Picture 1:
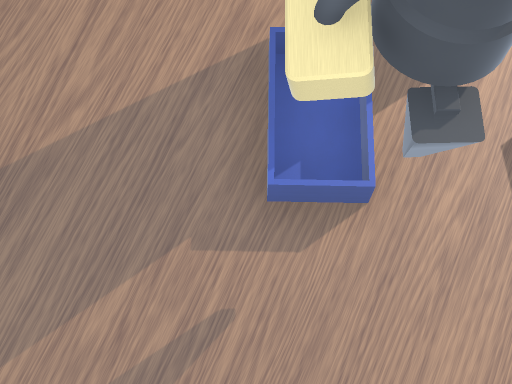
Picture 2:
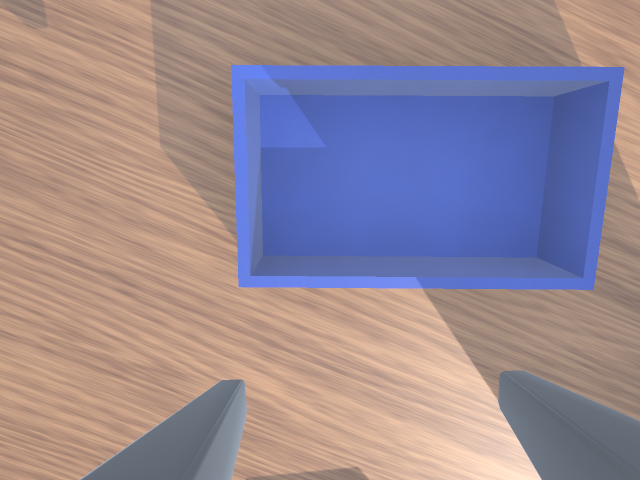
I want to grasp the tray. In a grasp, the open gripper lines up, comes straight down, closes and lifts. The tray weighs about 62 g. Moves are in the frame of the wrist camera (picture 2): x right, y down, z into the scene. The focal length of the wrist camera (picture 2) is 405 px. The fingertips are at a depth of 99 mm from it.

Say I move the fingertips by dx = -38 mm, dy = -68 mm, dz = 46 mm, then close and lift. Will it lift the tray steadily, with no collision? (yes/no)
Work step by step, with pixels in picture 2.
Open fingertips: (163, 159) and (335, 152)
Their height above the table: 15 mm
Way in: clear.
The fingers overlap it by 18 mm from their tips.
Width at the pads: 4 mm
Once gripped, the pads press on it head-on.
Weight: about 62 g
Center of mass: (407, 180), 58 mm horizontally from the middle of where it's gripped
The pads can hold that.
Answer: yes
